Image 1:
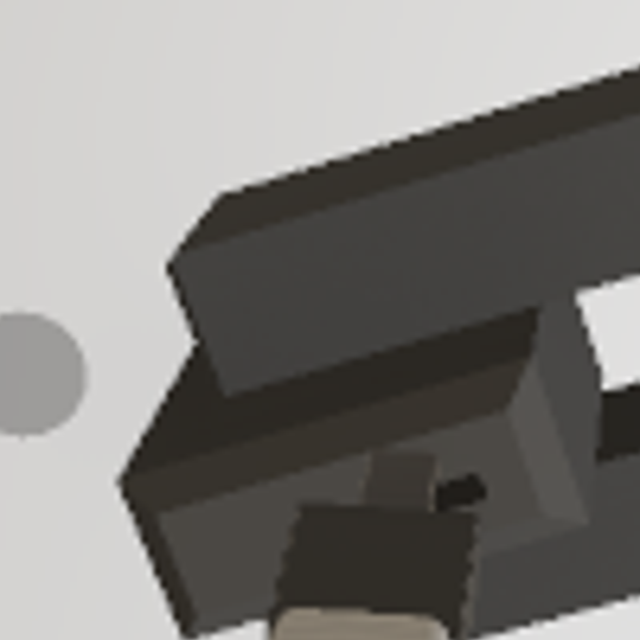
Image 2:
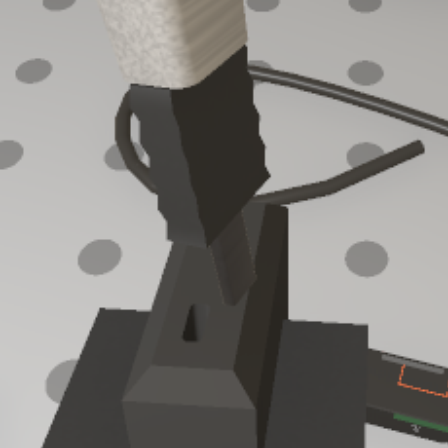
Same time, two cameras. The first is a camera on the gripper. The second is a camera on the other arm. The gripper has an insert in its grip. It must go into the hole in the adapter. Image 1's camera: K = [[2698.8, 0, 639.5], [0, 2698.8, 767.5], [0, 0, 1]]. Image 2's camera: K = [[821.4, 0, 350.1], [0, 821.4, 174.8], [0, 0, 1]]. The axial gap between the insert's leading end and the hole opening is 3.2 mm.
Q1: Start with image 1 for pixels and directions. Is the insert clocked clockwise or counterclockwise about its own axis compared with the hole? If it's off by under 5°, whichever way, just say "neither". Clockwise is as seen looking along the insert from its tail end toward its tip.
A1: clockwise
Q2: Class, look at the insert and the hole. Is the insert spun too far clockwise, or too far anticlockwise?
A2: clockwise
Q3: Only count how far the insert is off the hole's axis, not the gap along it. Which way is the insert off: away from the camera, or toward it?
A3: toward
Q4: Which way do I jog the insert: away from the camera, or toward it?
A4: away
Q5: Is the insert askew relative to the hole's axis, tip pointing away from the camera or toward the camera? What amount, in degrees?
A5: toward, 9°
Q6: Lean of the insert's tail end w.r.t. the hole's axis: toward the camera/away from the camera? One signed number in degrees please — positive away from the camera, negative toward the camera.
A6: +9
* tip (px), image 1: [404, 459]
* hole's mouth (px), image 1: [448, 496]
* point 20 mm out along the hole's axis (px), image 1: [419, 619]
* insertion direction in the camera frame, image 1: [0.02, -0.43, 0.90]
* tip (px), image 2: [240, 291]
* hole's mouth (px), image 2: [196, 322]
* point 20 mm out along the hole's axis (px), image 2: [179, 140]
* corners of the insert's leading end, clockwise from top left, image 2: [245, 275], [257, 278], [234, 307], [222, 304]
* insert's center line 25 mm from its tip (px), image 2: [181, 32]
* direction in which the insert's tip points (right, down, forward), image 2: [0.10, 0.83, 0.55]
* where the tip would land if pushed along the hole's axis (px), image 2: [241, 315]
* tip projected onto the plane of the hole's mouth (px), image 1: [409, 442]
